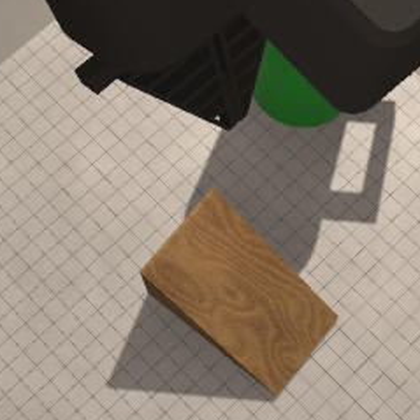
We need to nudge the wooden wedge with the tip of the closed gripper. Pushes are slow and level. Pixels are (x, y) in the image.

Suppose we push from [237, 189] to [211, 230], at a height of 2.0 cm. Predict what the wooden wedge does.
It slides, and turns counterclockwise by about 20° (seen from above).
